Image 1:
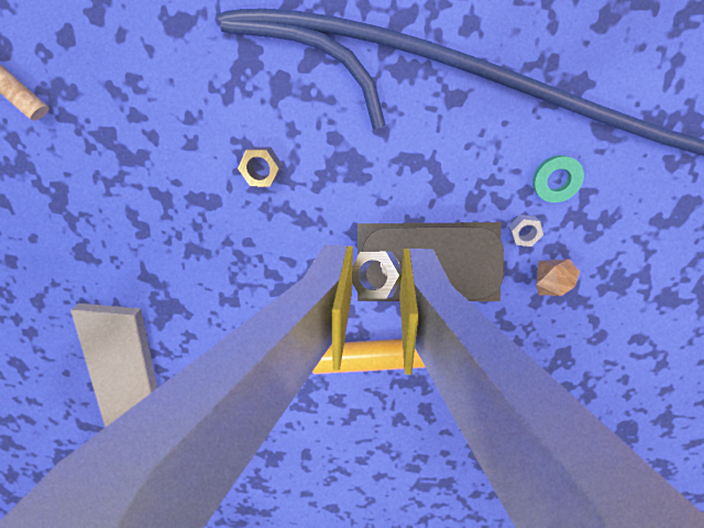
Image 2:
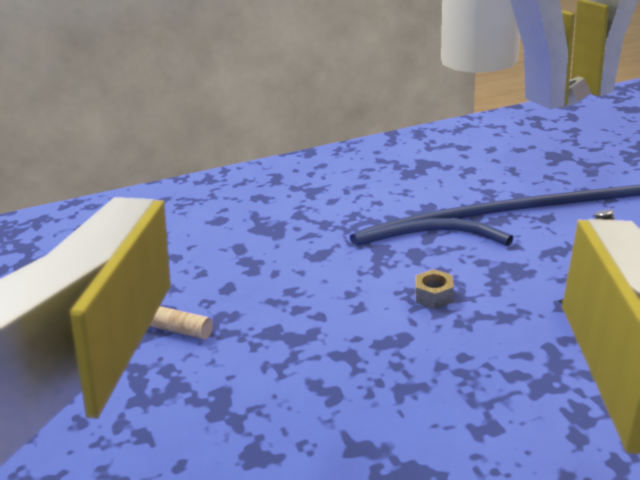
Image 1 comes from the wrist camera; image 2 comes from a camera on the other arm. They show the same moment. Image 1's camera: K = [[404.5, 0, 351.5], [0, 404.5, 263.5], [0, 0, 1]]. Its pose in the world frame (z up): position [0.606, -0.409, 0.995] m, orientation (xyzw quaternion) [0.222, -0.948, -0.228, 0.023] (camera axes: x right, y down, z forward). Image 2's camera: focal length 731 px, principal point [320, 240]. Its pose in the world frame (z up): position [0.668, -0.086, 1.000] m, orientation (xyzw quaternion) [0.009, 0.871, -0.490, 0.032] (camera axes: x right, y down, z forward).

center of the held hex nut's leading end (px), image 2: [573, 100]
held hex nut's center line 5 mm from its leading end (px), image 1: [374, 274]
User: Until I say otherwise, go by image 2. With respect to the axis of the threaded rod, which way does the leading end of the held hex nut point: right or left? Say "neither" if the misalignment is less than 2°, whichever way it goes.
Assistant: right
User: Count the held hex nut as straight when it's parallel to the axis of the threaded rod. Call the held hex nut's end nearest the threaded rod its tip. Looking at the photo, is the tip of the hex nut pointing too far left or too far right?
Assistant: It's pointing too far right.
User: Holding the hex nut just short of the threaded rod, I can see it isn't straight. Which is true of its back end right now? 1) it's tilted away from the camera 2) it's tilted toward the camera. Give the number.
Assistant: 2
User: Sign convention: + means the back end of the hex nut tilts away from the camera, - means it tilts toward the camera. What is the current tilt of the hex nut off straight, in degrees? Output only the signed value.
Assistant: -10.9
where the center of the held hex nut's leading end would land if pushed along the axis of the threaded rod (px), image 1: [379, 266]
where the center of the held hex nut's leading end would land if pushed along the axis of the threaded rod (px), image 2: [594, 214]
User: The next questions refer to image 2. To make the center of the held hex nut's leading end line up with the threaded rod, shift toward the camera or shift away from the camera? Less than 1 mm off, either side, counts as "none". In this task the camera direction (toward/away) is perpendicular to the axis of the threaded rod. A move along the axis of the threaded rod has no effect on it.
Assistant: away
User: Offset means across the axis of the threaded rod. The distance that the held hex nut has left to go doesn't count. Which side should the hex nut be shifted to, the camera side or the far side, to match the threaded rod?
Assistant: The far side, 2.7 mm.
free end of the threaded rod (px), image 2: [603, 212]
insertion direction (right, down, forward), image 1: [0.06, -0.04, 1.00]
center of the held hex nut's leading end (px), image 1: [380, 274]
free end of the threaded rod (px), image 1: [390, 267]
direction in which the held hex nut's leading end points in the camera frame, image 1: [0.36, -0.02, 0.93]
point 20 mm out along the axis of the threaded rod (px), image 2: [594, 163]
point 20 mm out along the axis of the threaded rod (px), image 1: [392, 269]
